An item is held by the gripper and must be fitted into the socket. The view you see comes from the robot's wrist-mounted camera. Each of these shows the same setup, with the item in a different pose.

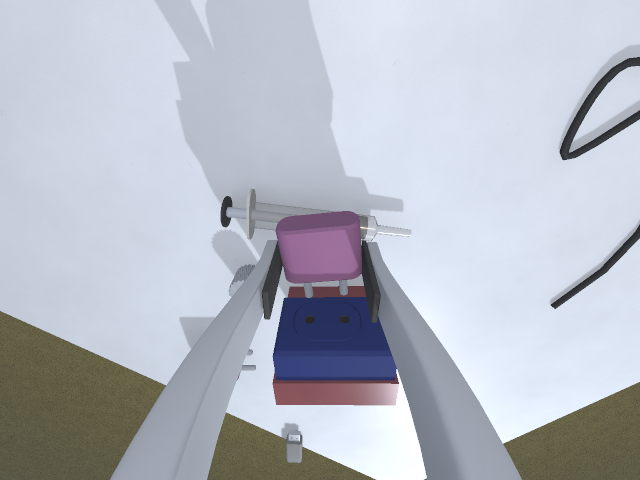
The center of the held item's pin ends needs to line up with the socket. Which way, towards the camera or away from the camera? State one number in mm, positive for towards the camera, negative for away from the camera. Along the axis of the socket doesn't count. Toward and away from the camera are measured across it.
7

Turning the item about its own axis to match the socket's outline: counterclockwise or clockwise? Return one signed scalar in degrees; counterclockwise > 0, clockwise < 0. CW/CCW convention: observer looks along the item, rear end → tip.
0.0

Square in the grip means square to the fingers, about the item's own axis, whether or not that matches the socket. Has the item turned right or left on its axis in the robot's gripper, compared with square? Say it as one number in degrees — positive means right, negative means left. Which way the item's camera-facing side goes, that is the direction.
0.1

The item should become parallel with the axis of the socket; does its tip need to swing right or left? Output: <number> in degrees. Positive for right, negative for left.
-4.7

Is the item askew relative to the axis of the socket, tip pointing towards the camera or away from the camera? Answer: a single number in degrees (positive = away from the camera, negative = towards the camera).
0.9

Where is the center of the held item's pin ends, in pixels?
(326, 294)

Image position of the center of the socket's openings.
(327, 319)

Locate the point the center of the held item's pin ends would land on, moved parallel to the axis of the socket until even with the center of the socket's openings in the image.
(327, 309)

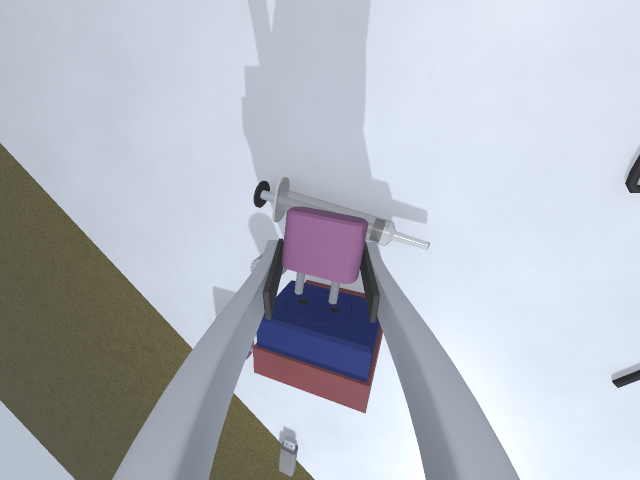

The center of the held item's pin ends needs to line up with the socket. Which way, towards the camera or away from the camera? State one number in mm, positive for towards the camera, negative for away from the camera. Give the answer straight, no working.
-6

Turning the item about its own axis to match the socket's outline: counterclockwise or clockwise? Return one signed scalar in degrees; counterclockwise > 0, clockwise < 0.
-2.0

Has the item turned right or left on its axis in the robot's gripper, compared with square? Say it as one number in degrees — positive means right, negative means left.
-16.3

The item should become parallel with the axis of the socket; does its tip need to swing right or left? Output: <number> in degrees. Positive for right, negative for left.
5.0

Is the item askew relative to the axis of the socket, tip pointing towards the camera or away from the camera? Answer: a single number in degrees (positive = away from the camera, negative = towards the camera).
-6.8

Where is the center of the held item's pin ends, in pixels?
(315, 297)

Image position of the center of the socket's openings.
(318, 305)

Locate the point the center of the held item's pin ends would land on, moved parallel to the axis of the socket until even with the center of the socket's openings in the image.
(314, 311)

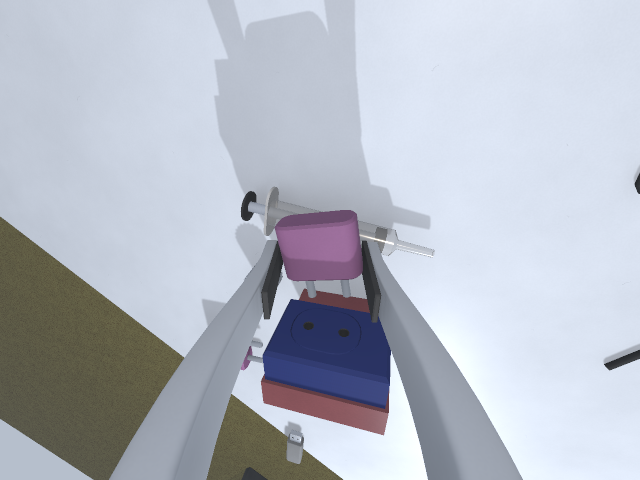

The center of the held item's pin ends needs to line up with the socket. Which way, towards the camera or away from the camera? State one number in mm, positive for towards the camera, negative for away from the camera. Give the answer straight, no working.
11

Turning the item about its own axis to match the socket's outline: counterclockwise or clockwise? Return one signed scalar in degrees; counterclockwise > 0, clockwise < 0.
-2.3

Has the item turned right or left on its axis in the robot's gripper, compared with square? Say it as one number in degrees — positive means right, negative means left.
-10.7

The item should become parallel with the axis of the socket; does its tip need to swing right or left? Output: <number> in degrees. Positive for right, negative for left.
-10.7

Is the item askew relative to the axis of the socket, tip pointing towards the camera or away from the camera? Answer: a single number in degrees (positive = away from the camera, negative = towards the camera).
-3.4

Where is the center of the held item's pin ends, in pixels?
(329, 295)

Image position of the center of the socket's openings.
(325, 329)

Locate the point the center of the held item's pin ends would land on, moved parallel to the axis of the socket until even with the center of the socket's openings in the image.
(328, 314)

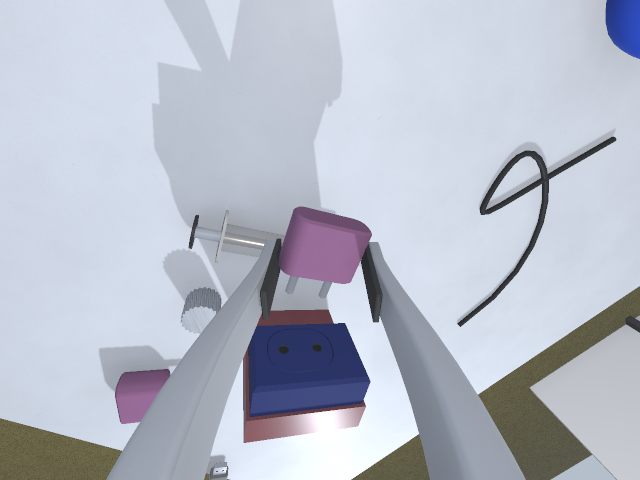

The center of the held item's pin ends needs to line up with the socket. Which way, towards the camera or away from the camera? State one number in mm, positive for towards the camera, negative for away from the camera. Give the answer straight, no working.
9

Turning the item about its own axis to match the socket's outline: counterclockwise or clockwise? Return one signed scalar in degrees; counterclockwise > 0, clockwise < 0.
1.1

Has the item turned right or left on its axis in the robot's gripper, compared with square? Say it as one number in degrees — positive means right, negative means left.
14.3

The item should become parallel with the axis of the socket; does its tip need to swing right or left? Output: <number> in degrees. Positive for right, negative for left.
7.9

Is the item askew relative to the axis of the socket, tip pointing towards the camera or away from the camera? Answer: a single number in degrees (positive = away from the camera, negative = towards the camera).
-2.4

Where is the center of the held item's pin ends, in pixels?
(305, 294)

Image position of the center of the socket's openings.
(300, 348)

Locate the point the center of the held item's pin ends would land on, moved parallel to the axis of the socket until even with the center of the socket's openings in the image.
(297, 334)
